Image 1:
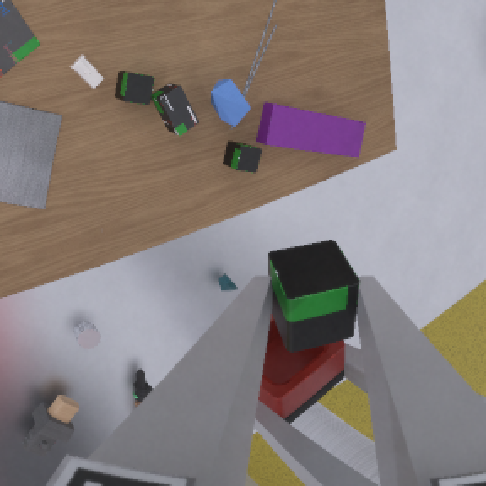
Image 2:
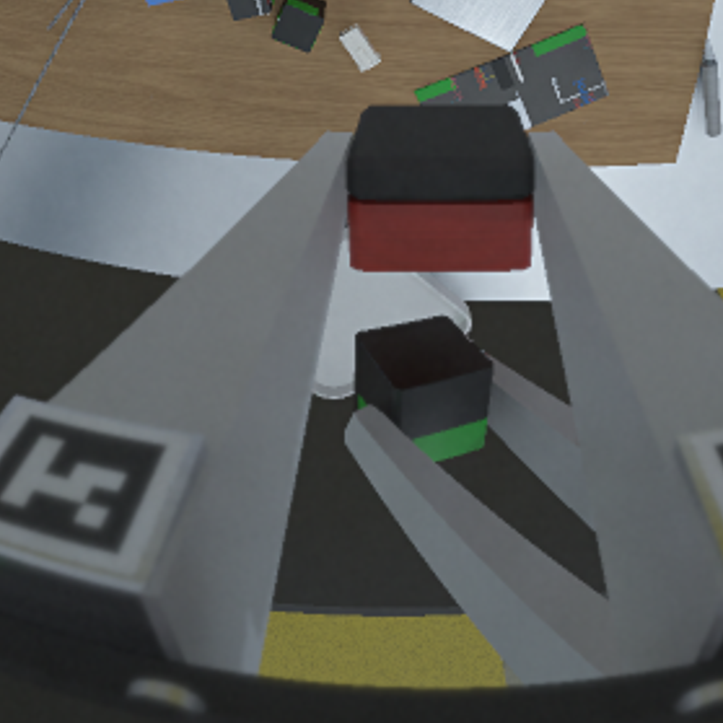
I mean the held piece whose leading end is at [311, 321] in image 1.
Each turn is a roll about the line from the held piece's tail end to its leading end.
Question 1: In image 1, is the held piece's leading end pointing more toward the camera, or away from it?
Away

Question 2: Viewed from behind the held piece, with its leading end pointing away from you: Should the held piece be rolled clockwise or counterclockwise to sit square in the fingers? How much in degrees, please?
Clockwise, 19.2°
